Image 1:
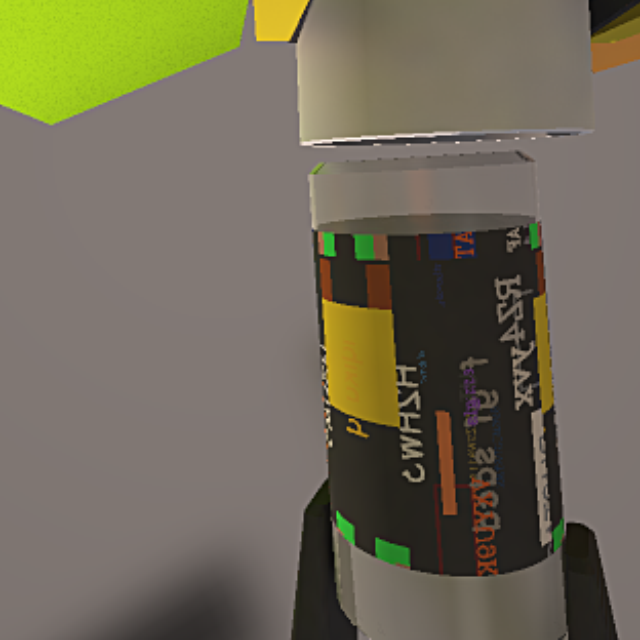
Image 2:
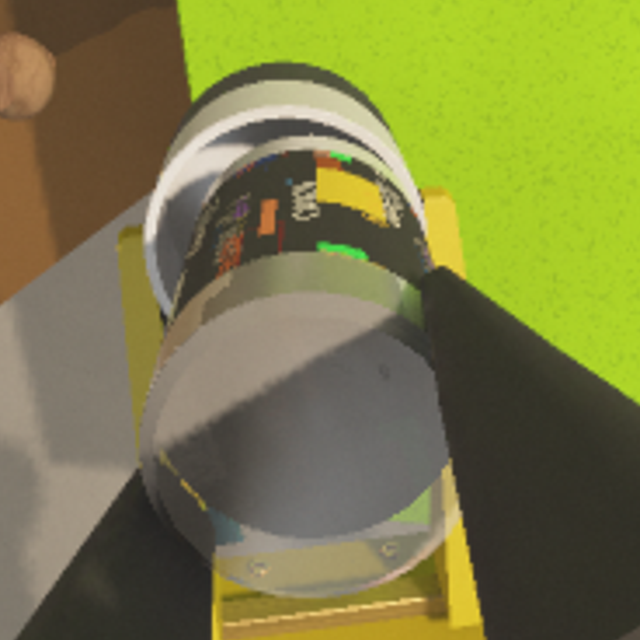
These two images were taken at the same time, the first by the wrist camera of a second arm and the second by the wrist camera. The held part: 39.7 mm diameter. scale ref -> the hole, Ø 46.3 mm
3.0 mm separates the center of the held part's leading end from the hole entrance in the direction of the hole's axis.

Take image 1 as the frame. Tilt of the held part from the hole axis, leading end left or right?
left

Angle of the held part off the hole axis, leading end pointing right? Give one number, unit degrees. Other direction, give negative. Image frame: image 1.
-2
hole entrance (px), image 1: [438, 139]
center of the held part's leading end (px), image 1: [416, 157]
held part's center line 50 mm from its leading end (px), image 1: [436, 433]
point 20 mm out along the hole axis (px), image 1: [443, 249]
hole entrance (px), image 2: [285, 246]
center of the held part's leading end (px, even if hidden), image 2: [307, 244]
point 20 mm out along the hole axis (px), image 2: [287, 284]
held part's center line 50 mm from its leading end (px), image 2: [309, 358]
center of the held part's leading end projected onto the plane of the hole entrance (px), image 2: [307, 239]
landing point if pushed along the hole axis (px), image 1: [416, 140]
